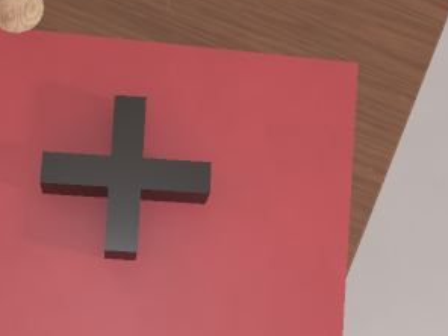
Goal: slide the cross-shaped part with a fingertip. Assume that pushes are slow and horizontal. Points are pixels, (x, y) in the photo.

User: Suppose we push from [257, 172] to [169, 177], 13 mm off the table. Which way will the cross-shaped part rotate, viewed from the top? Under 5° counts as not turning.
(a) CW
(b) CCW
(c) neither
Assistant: c

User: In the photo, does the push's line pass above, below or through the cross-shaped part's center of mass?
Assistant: Through it

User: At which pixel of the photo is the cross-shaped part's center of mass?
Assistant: [125, 178]

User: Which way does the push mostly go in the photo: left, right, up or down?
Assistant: left
